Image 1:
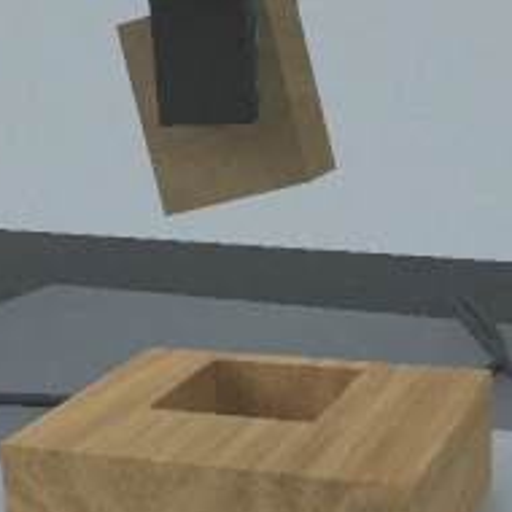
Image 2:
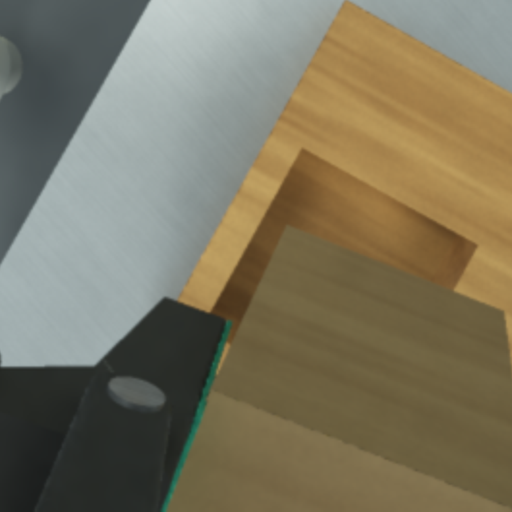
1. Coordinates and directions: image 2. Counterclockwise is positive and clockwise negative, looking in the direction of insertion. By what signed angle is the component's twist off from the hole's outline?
+8°

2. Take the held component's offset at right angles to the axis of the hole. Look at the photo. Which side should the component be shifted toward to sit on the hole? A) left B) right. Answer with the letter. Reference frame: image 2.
A

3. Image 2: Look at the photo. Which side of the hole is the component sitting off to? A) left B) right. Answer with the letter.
B

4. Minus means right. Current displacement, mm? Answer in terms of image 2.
-0.7 mm

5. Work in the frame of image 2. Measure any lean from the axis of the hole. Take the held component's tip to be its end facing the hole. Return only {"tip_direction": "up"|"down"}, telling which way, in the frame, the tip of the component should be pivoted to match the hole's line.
{"tip_direction": "down"}

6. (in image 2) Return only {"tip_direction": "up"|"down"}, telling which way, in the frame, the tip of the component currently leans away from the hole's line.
{"tip_direction": "up"}

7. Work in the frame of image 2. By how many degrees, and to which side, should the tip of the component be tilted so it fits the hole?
8° to the left

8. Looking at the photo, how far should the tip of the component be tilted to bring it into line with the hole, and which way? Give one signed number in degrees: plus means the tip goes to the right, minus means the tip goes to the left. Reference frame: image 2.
-8°
